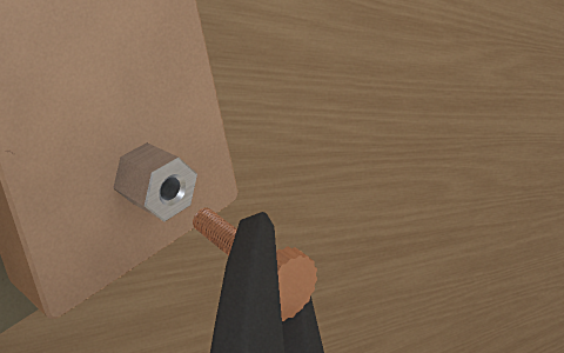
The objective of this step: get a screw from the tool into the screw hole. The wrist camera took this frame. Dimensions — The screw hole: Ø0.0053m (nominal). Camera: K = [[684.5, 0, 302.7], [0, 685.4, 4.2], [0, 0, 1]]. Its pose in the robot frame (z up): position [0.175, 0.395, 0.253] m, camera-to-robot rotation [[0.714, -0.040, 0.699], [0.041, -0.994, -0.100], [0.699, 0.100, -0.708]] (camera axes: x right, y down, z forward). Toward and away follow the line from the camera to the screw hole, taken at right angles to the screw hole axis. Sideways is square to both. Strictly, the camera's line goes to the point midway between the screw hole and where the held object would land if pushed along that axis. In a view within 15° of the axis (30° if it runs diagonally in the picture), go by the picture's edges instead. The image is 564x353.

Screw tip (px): [202, 218]
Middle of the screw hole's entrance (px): [172, 189]
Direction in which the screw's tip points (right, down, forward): [-0.64, -0.19, 0.74]
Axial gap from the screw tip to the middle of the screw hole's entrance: 15.8 mm
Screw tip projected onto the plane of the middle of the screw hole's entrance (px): [160, 195]
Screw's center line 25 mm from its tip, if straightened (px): [284, 262]
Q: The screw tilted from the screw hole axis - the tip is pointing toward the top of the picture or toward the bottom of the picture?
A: Up
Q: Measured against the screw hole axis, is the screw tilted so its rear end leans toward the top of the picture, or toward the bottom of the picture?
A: Down
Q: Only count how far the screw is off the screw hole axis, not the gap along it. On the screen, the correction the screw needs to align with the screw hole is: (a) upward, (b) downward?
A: (a) upward
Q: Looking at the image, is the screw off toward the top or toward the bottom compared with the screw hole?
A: It's off toward the bottom of the image.
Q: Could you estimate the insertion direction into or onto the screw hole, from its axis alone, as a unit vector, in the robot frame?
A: [0.00, 0.00, -1.00]
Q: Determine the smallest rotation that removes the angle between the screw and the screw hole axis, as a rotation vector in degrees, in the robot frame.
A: [-5, 4, 0]
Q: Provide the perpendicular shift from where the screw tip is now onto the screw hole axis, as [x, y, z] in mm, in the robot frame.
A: [3.2, 0.6, 0.0]
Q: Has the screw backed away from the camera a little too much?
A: No
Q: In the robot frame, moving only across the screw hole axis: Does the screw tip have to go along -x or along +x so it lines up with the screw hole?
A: +x
